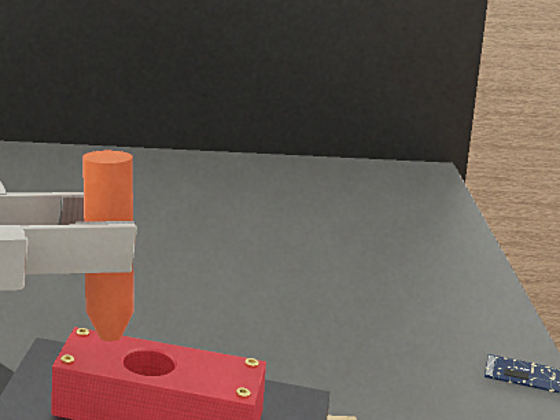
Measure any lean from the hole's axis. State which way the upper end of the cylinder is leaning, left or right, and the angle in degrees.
Left, 2 degrees
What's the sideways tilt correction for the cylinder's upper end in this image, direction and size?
Right, 2°
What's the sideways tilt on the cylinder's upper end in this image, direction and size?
Left, 2°
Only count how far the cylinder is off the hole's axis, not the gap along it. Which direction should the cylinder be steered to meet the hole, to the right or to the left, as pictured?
It should be steered to the right.
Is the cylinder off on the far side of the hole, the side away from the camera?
No
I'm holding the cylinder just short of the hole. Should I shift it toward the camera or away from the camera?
I should shift it away from the camera.
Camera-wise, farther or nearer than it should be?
Nearer
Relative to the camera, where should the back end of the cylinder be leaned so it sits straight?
Toward the camera
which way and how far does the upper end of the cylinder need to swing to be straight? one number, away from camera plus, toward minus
-6°
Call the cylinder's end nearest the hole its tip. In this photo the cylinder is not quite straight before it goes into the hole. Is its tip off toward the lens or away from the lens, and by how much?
Toward the lens, 6°
